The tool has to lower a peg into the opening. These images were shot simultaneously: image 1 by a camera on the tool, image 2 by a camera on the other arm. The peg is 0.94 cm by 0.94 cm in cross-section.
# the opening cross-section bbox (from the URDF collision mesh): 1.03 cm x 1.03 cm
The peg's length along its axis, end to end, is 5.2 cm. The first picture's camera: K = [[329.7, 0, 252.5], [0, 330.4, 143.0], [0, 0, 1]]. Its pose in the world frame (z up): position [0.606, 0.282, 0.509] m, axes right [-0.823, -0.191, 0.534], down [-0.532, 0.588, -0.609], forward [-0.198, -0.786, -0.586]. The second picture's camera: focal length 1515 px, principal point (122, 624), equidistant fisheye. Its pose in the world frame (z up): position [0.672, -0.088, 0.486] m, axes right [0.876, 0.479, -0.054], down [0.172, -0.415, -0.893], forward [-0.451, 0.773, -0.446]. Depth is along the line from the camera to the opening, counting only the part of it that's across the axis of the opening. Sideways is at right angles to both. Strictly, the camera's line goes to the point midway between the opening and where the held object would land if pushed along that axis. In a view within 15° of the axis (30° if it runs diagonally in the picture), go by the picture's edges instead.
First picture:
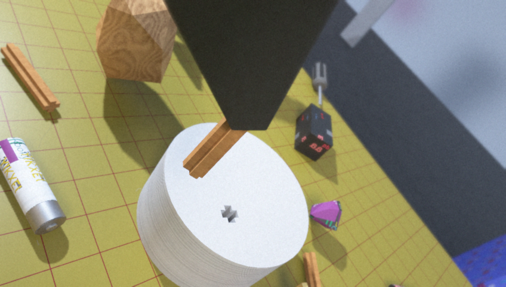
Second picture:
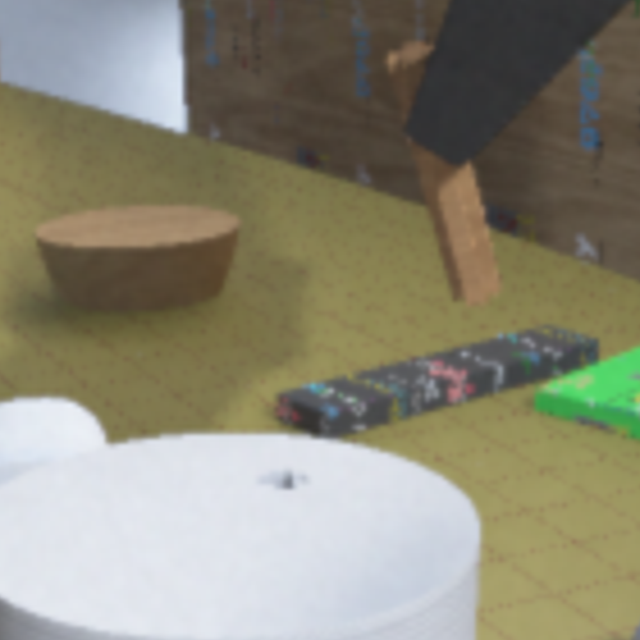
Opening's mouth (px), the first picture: (229, 213)
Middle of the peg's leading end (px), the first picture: (192, 170)
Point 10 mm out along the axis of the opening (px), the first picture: (239, 204)
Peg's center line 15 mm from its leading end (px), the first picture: (216, 144)
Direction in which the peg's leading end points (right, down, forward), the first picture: [-0.68, 0.69, 0.25]
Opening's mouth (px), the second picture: (282, 479)
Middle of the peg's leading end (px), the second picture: (476, 293)
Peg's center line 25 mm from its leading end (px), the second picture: (447, 181)
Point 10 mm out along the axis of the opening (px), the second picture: (281, 431)
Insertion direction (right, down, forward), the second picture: [0.05, 0.89, 0.45]
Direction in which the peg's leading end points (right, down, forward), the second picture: [0.34, 0.72, 0.61]
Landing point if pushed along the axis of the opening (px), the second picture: (472, 465)
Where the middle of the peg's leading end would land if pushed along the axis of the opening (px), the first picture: (158, 214)
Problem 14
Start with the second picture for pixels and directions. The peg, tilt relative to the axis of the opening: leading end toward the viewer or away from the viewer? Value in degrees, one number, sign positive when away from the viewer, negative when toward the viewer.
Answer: 16.2
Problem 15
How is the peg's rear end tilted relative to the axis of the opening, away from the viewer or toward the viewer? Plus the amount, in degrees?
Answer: Toward, 16.2°
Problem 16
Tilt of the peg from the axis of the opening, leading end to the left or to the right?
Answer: Right
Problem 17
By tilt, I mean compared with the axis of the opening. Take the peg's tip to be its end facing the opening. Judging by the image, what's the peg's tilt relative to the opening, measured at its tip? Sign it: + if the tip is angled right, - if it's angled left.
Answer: 14.2°
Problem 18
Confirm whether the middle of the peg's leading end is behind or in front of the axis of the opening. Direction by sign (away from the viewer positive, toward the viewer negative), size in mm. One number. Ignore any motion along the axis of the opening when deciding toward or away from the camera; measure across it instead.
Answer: 9.3
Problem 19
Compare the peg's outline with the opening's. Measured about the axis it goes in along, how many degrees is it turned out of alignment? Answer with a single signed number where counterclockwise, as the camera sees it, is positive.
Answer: -17.7 degrees
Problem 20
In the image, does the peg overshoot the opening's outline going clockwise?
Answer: Yes.
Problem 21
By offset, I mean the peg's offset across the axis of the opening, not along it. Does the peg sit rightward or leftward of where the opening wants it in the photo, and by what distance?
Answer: Rightward, 38.0 mm
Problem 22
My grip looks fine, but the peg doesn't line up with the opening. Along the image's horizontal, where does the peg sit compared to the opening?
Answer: To the right of it.
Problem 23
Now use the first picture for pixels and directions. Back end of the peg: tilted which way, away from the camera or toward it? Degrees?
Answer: Away from the camera, 21.3°
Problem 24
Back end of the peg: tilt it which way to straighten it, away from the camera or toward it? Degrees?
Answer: Toward the camera, 21.3°
